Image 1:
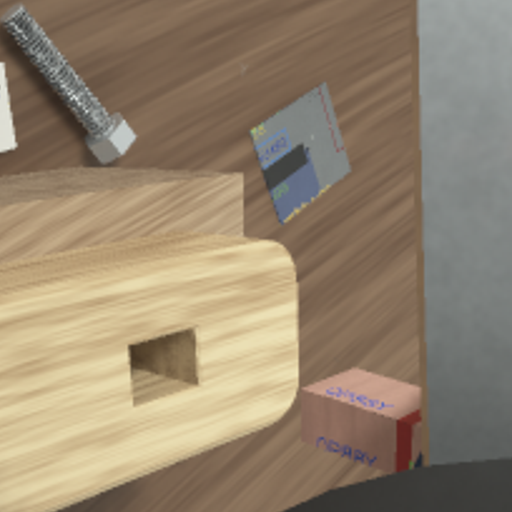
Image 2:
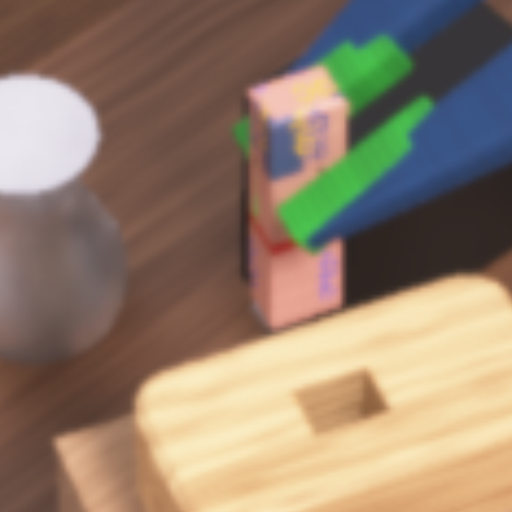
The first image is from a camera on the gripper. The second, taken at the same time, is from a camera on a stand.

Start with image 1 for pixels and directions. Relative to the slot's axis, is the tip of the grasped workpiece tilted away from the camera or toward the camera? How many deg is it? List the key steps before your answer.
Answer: Tip at [324, 402]
20 mm back along its center line: [417, 432]
If it were straight, that would be at [417, 426]
The difference has a component of 1.9 px away from the camera
At about 3.31 px/mm, that's 1.9 / 3.31 = 0.6 mm
Its tail end leans asin(0.6 / 20) = 2° that way, so its tip points toward the camera
Final answer: Toward, 2 degrees
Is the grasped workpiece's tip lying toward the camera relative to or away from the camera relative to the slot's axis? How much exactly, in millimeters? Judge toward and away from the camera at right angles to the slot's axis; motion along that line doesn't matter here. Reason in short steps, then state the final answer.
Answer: Image 1: tip at [324, 402], slot at [166, 367]
Image 2: tip at [295, 302], slot at [340, 398]
Let g be the gap along the axis, d the offset away from image 1's camera, and s the offset downward in image 1
s ≈ -1.0 mm
In image 1 it looks 28.4 mm out along the axis: 0.66 g + 0.75 d = 28.4
In image 2 it looks -10.0 mm across the axis (right is positive): -1.0 d - 0.06 s = -10.0
Solving: g = 31.6 mm, d = 10.1 mm
Final answer: Away, 10.1 mm
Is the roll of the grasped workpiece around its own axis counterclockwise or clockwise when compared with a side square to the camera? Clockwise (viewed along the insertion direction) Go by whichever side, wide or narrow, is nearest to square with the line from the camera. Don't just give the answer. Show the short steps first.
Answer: Across its tip, its midline runs from [324, 423] to [324, 381]
Square to the camera, that would run from [317, 424] to [331, 381]
So it's rolled about 28° counterclockwise
Final answer: Counterclockwise
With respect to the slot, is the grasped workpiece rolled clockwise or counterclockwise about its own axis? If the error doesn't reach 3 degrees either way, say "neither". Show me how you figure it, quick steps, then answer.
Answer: Across its tip, its midline runs from [324, 423] to [324, 381]
Matched to the slot, that would run from [324, 423] to [325, 381]
So it's rolled about 1° counterclockwise
Final answer: neither
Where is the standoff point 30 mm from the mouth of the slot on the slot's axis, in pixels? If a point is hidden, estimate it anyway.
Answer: [280, 397]
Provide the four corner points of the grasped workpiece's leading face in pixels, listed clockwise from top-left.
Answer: [300, 390], [347, 372], [346, 413], [300, 434]
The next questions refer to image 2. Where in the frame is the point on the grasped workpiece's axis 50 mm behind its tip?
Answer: [297, 110]
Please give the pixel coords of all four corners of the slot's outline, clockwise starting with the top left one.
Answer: [291, 388], [365, 363], [390, 408], [315, 434]
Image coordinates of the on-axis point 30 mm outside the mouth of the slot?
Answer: [348, 305]
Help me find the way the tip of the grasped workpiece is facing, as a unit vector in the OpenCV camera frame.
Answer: [0.00, 0.59, 0.81]
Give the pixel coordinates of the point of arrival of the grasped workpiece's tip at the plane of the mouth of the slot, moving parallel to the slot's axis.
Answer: [290, 401]
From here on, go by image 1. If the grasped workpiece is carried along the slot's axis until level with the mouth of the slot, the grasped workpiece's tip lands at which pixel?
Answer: [204, 371]
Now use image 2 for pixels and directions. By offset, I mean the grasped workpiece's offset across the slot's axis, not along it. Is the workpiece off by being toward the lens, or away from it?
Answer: Toward the lens, 1.4 mm.
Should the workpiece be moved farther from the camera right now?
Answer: Yes
